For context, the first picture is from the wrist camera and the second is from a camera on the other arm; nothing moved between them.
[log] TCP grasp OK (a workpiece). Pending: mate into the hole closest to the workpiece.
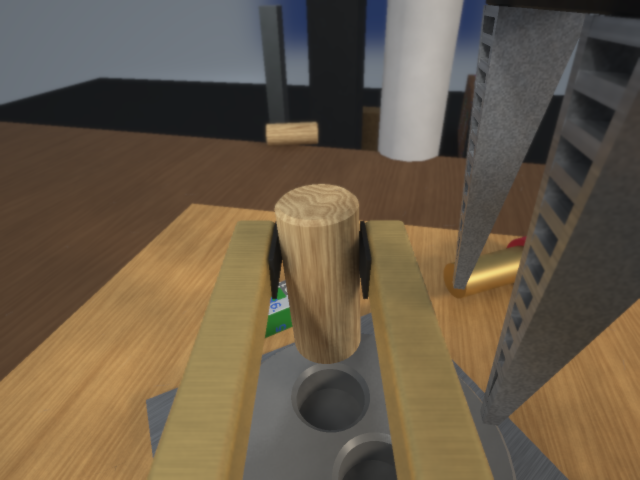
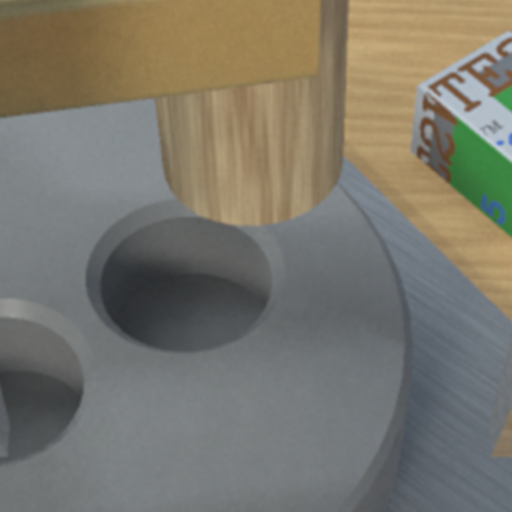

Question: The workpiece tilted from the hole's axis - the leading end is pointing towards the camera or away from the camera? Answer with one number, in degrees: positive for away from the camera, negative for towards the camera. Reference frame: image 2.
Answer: -3
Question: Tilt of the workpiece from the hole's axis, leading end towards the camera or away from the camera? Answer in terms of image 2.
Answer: towards
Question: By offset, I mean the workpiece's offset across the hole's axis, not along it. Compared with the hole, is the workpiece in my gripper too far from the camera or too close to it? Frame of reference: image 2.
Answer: It's too far from the camera.
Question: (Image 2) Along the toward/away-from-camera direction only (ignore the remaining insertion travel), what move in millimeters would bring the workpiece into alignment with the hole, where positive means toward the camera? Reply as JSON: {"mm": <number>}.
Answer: {"mm": 1.7}
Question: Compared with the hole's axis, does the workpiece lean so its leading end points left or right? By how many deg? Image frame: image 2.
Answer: 0 degrees
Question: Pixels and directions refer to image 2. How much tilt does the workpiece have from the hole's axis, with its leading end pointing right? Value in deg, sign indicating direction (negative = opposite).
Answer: 0
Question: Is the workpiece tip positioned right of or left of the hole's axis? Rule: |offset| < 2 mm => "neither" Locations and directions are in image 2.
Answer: right
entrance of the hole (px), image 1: (330,394)
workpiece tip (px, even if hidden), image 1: (327,339)
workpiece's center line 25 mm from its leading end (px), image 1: (323,291)
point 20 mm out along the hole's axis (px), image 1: (329,360)
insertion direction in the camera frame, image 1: [0.02, 0.83, 0.55]
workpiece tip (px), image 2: (253,168)
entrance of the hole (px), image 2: (185,273)
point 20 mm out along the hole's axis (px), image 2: (175,176)
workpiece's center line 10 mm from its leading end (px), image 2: (251,110)
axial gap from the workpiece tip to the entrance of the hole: 19.0 mm
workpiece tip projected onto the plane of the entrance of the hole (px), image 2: (255,260)
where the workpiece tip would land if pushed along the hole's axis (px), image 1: (328,370)
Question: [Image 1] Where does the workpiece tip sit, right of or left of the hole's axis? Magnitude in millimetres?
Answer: 0.7 mm left
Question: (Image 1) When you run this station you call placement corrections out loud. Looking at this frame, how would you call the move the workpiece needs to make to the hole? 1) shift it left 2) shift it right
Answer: 2
